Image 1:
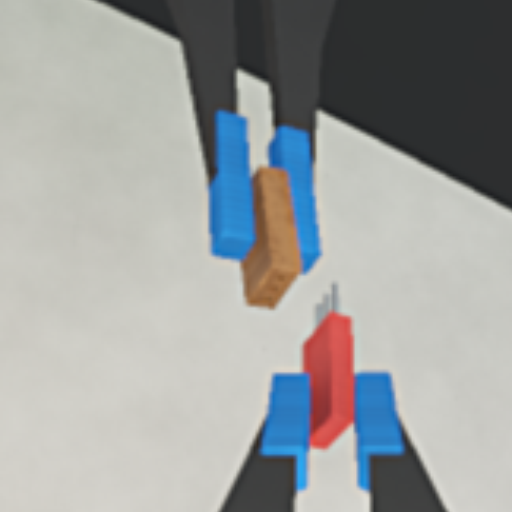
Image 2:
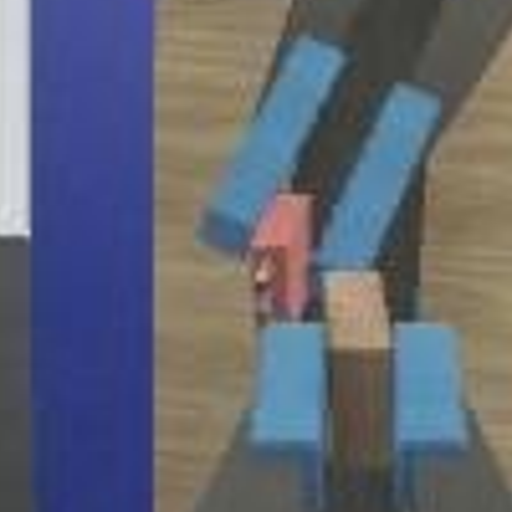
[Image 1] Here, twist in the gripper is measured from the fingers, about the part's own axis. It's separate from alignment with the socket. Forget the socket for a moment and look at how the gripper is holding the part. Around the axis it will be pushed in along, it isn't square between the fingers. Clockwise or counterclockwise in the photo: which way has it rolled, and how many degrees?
clockwise, 27 degrees
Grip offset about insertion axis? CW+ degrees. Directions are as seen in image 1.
+27°
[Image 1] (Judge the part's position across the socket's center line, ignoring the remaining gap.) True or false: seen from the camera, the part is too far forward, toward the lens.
False
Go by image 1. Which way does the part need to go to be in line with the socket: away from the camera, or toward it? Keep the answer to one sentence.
It needs to go toward the camera.
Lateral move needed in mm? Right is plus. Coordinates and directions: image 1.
-9.6 mm
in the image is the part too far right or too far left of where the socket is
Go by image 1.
too far right
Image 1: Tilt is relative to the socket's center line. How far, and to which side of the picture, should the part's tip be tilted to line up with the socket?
7° to the left
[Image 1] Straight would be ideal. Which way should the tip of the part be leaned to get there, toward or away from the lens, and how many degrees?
Toward the lens, 4°
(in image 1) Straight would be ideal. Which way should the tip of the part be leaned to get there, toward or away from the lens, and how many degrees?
Toward the lens, 4°
